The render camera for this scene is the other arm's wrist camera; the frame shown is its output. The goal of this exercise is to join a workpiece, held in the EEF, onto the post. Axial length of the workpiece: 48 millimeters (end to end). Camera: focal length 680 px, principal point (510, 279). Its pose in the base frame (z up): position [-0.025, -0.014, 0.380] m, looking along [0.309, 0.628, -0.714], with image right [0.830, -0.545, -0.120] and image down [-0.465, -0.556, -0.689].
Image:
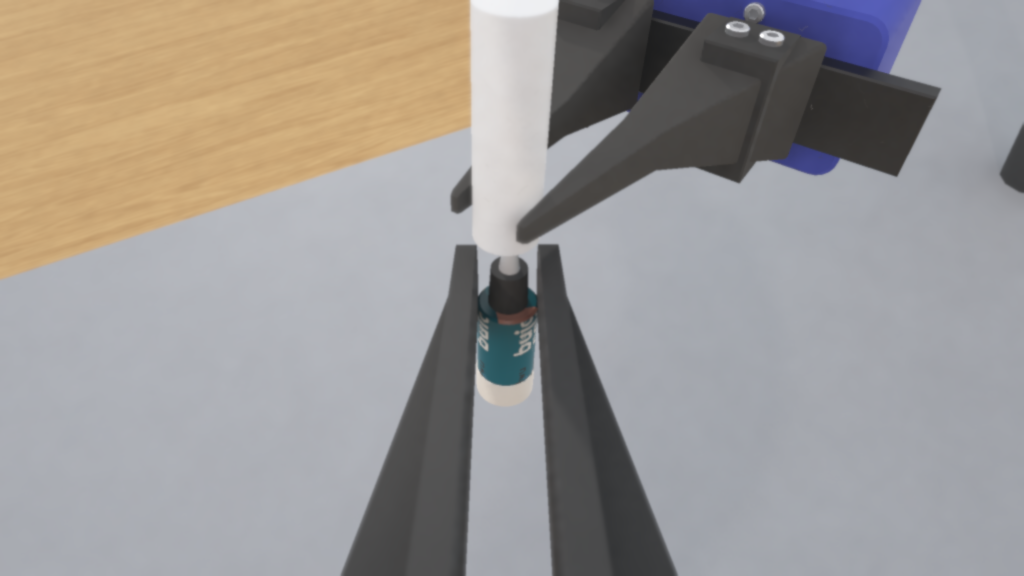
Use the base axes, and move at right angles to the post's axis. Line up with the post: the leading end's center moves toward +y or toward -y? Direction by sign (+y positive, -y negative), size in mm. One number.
2.9
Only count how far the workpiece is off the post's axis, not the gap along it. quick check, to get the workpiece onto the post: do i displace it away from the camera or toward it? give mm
away from the camera, 4.1 mm
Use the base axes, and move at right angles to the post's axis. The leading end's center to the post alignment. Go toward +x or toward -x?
+x
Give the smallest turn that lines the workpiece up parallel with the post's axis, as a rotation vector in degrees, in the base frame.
[0, 0, 0]
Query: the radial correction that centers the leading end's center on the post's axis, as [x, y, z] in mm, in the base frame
[3.0, 2.9, -0.3]
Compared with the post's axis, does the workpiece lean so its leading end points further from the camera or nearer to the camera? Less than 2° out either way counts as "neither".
neither
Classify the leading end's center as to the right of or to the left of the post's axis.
left
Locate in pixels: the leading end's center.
(506, 234)
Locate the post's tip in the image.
(510, 244)
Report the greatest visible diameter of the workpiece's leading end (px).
67 px
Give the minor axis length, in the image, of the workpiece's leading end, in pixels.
43 px
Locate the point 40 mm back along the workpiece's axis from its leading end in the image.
(512, 47)
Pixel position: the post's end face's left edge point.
(503, 243)
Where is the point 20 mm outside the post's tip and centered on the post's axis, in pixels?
(513, 166)
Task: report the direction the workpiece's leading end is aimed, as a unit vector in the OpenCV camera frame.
[-0.03, 0.73, 0.68]
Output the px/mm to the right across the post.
4.6
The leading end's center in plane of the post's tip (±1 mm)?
no
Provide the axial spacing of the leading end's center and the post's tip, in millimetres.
5.9 mm
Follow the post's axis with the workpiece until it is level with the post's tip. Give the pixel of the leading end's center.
(505, 256)
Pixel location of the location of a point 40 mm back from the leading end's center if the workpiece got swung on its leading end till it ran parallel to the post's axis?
(512, 47)
